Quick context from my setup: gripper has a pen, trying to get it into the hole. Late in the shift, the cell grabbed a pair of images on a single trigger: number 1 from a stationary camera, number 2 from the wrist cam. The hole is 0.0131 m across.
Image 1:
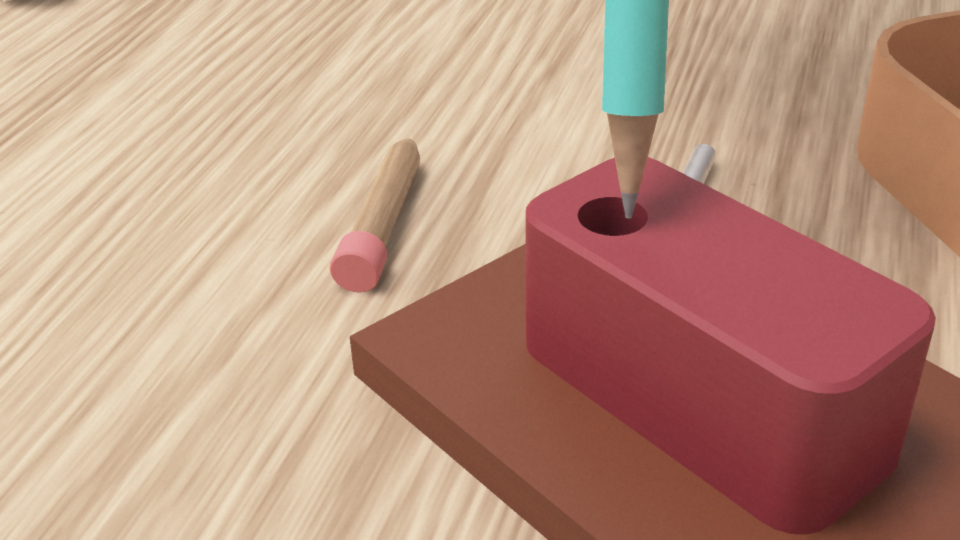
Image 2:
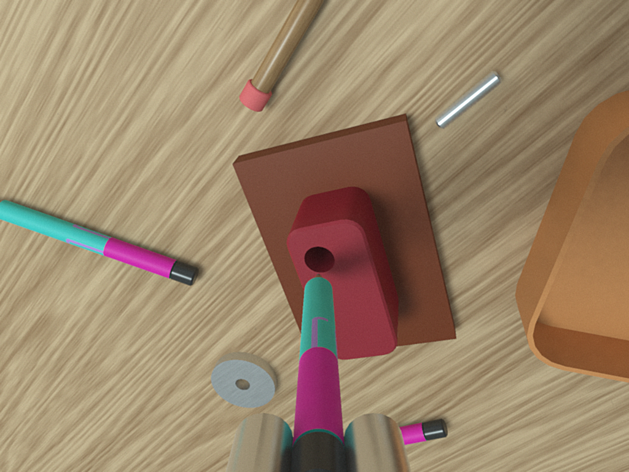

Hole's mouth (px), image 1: (612, 215)
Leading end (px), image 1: (628, 217)
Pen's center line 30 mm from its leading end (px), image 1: (635, 50)
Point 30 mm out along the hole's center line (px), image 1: (619, 69)
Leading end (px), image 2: (318, 274)
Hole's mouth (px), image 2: (319, 259)
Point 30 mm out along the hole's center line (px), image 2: (307, 302)
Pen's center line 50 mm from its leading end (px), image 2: (318, 321)
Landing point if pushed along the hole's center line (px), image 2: (319, 270)
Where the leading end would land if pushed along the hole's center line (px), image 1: (627, 231)
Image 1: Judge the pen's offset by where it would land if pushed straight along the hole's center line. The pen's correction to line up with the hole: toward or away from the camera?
Away
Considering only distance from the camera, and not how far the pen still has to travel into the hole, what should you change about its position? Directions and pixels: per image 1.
Move it farther from the camera
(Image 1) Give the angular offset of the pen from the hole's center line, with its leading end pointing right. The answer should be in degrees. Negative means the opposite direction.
1
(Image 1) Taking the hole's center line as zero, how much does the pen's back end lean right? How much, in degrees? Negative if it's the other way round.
-1
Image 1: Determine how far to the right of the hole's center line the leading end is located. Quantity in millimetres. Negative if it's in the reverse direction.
2.9
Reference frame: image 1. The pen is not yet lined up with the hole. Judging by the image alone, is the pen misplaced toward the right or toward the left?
Toward the right
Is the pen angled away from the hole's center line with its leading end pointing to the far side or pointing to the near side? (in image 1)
Near side
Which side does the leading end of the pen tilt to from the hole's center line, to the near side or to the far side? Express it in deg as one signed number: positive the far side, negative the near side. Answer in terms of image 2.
18
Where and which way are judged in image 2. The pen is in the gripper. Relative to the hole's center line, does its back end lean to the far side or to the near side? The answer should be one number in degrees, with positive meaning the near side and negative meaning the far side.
18
